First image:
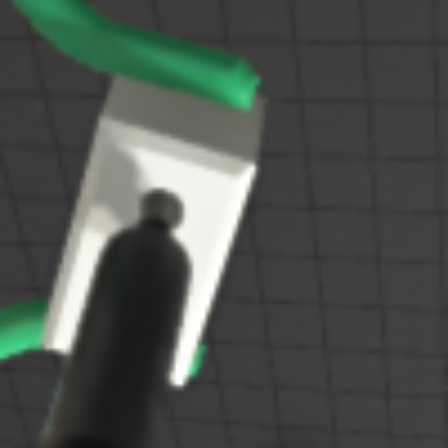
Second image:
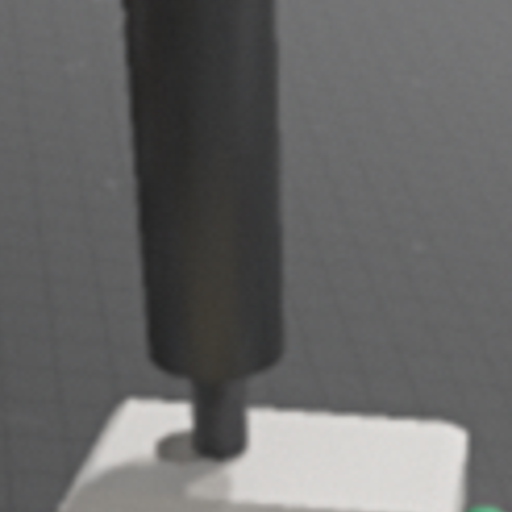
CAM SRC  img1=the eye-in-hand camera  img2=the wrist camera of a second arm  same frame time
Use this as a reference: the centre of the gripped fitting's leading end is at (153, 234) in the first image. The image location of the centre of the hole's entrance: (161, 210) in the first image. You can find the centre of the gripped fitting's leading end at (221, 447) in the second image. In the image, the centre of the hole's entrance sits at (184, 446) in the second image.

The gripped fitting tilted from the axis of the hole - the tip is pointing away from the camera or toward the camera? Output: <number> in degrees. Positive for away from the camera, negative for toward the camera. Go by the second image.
0.0
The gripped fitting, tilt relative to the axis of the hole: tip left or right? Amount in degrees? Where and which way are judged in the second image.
0.0 deg
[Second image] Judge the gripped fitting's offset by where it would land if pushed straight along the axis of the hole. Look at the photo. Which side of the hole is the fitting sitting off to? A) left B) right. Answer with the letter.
B
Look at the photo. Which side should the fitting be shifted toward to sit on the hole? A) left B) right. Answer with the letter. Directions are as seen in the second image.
A
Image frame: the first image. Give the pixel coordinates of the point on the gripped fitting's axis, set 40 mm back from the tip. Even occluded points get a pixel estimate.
(103, 431)
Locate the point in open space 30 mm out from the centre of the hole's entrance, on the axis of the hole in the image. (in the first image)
(126, 349)
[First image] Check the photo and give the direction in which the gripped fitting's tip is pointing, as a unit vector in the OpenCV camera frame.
[0.10, -0.59, 0.80]
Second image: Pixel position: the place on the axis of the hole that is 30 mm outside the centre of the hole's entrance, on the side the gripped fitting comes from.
(160, 65)
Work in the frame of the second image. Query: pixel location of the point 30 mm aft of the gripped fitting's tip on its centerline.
(202, 65)
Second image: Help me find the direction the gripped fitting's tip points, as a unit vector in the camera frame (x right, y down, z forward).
[-0.02, 0.84, 0.54]
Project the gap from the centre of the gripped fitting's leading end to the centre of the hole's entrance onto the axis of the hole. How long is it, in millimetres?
0.1 mm
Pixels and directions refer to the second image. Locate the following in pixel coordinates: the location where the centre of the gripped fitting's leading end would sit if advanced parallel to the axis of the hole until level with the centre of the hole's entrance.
(221, 449)
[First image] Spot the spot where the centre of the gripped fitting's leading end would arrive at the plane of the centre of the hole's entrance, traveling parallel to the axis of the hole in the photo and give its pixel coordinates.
(153, 233)
